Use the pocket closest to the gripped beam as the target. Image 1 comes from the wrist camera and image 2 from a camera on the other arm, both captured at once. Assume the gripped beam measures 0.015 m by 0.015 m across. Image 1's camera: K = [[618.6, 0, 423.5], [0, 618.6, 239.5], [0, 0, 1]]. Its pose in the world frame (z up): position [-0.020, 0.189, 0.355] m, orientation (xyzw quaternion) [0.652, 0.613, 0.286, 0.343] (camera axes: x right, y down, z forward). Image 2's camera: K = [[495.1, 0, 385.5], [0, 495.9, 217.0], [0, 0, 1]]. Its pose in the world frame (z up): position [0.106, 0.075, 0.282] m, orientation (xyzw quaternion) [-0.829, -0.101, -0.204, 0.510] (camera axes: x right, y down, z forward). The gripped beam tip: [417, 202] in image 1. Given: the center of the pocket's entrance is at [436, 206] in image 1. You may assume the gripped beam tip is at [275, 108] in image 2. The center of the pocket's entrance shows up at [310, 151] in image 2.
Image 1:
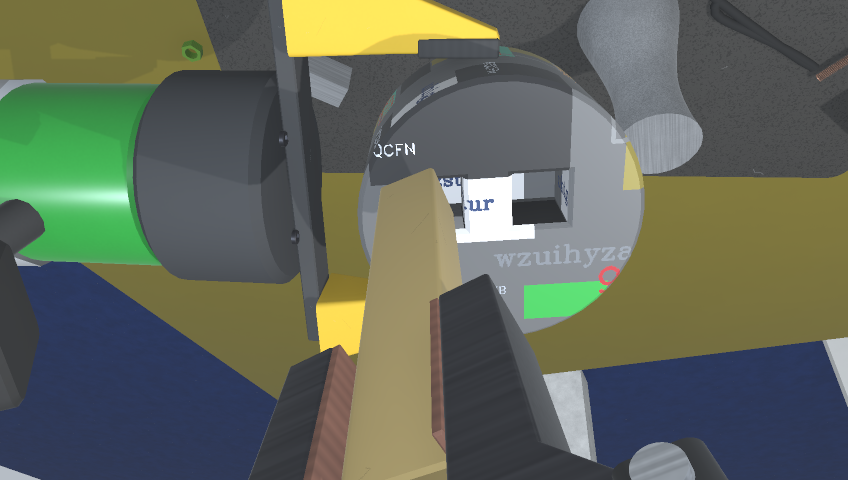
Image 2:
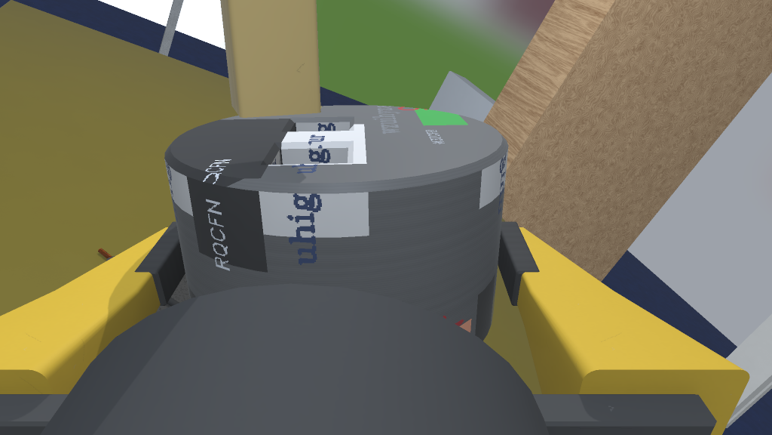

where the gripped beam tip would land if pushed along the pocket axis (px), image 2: [279, 158]
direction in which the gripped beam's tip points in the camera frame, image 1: [-0.01, -0.45, 0.89]

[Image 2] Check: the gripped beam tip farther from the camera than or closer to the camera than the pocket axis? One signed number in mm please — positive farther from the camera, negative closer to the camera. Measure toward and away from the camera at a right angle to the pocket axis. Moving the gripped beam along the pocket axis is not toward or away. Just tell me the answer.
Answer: -4
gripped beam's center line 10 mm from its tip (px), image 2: [270, 55]
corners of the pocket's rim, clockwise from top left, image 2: [279, 143], [348, 142], [346, 161], [267, 163]

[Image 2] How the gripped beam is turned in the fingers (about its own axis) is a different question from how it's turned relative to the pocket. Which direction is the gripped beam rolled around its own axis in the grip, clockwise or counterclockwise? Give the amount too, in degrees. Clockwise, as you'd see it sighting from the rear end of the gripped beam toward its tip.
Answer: 6° clockwise
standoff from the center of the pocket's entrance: 10 mm

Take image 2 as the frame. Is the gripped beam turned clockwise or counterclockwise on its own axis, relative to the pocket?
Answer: counterclockwise
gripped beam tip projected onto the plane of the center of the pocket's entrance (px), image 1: [417, 188]
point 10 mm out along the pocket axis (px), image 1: [437, 221]
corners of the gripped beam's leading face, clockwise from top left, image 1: [378, 188], [432, 166], [454, 216], [402, 236]
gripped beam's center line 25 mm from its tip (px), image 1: [417, 247]

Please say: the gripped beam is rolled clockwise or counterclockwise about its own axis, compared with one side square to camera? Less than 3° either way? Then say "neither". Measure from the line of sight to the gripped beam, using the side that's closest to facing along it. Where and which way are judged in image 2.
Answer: counterclockwise

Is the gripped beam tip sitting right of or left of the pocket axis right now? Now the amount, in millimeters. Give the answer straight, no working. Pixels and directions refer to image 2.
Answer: 7 mm left

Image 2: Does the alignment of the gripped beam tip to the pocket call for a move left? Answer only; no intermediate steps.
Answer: no
